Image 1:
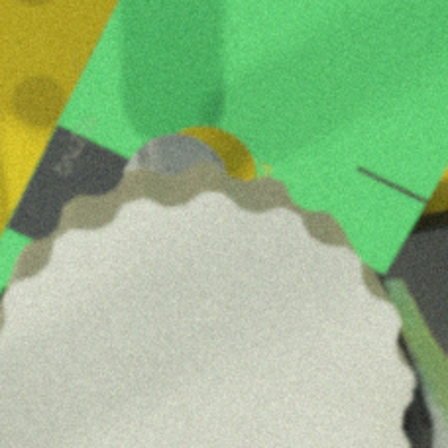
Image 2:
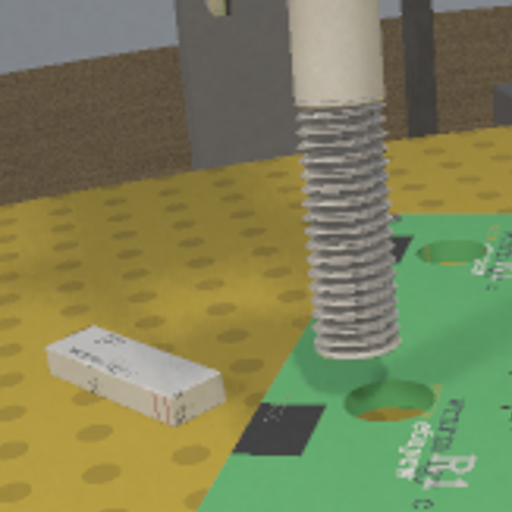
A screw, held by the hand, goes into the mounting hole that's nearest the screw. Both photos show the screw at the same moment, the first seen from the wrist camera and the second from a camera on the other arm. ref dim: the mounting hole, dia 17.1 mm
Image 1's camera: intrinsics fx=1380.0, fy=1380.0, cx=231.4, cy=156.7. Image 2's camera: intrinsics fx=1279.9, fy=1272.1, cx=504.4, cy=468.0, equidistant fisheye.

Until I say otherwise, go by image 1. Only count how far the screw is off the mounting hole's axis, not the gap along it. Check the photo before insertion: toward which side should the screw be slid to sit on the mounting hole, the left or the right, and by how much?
The right, 4.4 mm
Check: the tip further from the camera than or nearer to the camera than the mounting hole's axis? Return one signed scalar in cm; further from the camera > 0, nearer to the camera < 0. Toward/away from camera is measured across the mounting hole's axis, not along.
-0.26
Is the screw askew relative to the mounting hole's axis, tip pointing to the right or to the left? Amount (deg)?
2° left
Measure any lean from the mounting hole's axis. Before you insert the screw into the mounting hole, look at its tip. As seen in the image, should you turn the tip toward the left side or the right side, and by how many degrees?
The right side, 2 degrees
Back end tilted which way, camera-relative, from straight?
Toward the camera.
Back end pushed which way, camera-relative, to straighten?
Away from the camera.
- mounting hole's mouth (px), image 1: [203, 178]
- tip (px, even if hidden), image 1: [174, 183]
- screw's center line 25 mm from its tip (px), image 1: [178, 224]
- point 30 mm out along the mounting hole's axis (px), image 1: [205, 246]
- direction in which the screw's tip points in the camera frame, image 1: [-0.06, -0.20, 0.98]
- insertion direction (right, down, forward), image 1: [-0.03, -0.30, 0.95]
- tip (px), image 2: [358, 347]
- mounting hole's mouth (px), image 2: [389, 400]
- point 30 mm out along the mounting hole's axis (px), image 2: [377, 249]
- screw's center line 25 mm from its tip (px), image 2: [347, 214]
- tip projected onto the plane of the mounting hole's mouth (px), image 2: [362, 398]
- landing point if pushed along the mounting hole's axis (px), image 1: [175, 162]
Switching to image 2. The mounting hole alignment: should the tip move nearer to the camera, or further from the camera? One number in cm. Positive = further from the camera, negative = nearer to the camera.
-0.16
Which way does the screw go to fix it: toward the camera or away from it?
Toward the camera, 1.6 mm.
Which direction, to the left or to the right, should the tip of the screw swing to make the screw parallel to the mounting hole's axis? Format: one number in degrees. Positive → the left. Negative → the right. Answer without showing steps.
0
